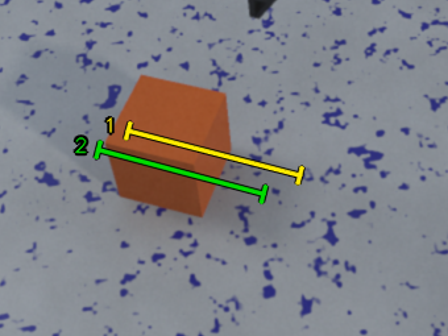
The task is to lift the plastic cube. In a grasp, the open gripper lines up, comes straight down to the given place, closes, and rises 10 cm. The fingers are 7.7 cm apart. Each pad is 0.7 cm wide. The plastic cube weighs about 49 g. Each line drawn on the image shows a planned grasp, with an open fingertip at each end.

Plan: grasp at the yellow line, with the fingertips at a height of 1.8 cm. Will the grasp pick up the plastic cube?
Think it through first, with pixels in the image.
Open fingertips: (128, 130) and (299, 175)
Way in: clear.
The fingers overlap it by 2.0 cm from their tips.
Width at the pads: 3.7 cm
Once gripped, the pads press on it head-on.
Weight: about 49 g
Center of mass: (171, 146), 0.3 cm horizontally from the middle of where it's gripped
The pads can hold that.
Answer: Yes
